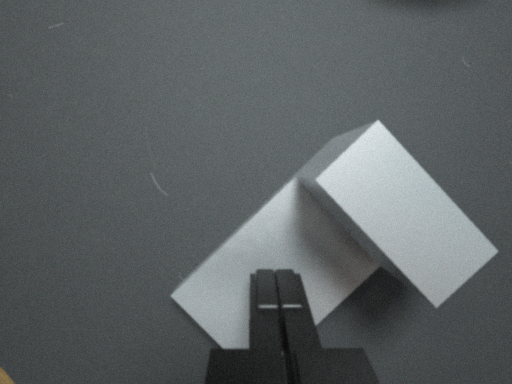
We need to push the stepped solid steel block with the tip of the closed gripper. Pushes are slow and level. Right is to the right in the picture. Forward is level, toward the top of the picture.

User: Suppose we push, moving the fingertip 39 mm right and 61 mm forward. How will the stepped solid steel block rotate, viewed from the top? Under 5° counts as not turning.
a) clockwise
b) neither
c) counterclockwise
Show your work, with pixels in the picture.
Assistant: The push goes from (274, 288) to (362, 153).
In the picture, it goes mostly up.
The center of mass is at (332, 235).
The push's line passes left of the center of mass.
Pushing up, left of the center of mass, turns it clockwise.
Answer: a
